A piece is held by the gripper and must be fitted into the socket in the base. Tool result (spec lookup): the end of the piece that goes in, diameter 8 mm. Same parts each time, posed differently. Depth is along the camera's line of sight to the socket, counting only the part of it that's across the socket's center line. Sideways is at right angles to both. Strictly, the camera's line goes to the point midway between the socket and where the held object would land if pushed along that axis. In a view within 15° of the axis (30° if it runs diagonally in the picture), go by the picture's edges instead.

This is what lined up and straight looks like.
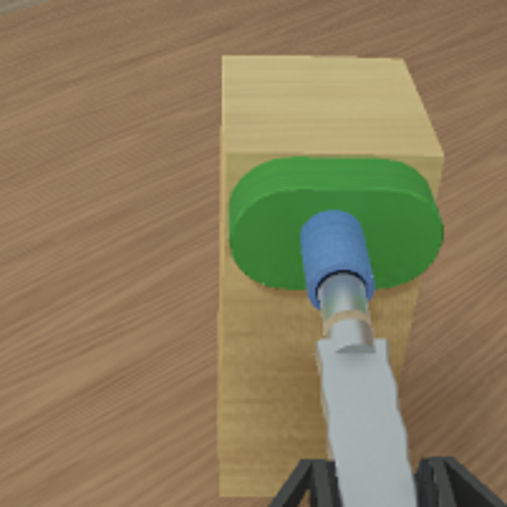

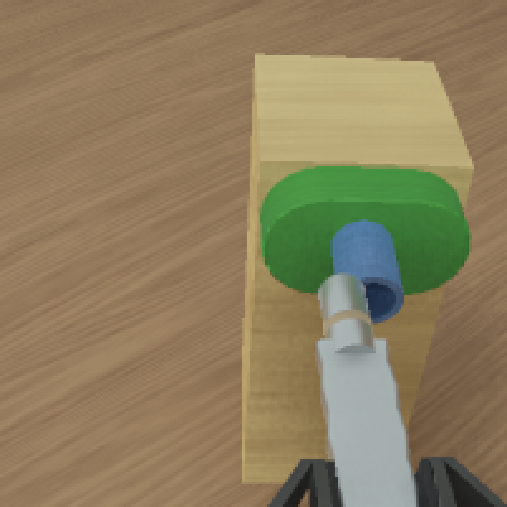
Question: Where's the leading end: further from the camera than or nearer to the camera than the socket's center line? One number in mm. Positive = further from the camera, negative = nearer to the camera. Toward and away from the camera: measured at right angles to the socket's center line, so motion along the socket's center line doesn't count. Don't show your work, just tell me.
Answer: -5.2
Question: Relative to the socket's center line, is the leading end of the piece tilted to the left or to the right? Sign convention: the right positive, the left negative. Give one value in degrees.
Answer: -1.9
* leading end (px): (341,290)
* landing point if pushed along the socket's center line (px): (340,284)

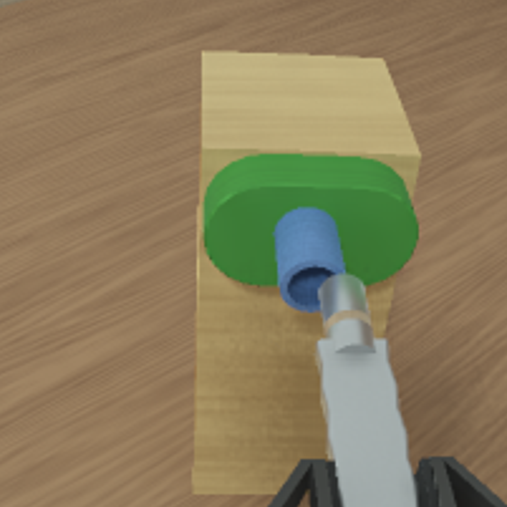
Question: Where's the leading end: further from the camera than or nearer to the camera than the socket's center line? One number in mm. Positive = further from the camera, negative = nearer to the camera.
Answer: 1.1
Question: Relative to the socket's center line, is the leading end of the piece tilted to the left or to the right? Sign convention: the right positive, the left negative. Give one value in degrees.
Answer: 0.0
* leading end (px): (341,290)
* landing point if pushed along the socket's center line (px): (340,287)

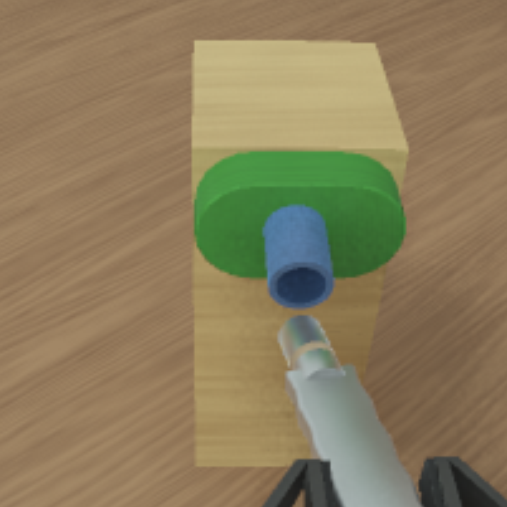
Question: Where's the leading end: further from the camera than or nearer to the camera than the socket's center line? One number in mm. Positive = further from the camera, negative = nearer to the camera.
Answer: 5.5
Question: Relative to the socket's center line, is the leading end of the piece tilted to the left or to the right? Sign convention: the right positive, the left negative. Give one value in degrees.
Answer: -10.5
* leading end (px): (299,333)
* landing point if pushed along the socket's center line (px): (297,307)

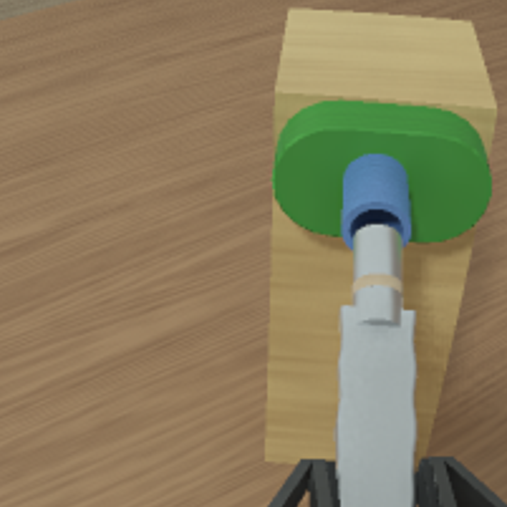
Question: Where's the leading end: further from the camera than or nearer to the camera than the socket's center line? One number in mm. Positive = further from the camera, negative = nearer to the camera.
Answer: -2.1
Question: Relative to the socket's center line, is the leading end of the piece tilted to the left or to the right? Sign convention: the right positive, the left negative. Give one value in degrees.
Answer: 0.4
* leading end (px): (377,238)
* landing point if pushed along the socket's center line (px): (377,220)

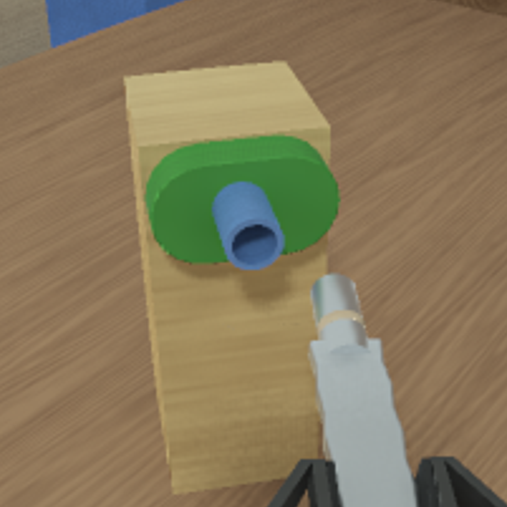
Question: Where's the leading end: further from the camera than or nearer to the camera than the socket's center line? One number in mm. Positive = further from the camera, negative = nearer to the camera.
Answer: -0.4
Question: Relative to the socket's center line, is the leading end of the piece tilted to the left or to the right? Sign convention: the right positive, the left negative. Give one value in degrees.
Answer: 8.7
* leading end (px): (332,290)
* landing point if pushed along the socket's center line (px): (300,223)
